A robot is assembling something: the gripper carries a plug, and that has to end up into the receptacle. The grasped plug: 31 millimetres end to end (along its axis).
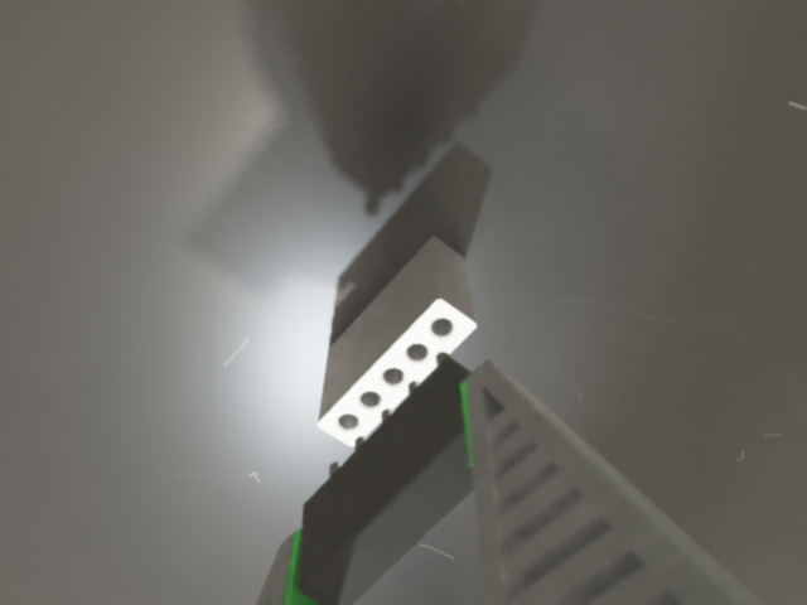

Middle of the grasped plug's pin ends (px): [388, 414]
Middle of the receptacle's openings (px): [393, 377]
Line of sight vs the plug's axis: 34.4 deg
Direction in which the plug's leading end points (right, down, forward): [-0.07, -0.43, 0.90]
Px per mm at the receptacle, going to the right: 4.7
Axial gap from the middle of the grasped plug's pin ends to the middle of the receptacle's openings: 15 mm
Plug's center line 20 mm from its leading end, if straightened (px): [387, 490]
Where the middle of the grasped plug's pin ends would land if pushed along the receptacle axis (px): [388, 367]
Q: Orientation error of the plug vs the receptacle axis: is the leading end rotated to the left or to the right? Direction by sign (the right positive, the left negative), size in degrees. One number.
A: -3.9
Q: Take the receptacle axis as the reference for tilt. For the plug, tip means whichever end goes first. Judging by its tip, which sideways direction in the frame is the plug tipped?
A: Left
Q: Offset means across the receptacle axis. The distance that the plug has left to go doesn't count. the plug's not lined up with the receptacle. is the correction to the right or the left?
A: to the right
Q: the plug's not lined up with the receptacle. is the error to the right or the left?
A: to the left
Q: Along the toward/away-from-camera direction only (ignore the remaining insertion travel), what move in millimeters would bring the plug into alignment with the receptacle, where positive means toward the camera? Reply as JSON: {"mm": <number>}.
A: {"mm": -3}
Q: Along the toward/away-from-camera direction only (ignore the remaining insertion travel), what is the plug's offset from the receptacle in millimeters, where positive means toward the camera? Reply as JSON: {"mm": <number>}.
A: {"mm": 3}
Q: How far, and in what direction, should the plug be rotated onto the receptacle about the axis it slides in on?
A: 1.6 degrees counterclockwise
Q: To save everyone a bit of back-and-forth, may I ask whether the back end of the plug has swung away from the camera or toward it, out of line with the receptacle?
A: Toward
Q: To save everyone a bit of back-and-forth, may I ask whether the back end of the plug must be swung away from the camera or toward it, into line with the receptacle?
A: Away
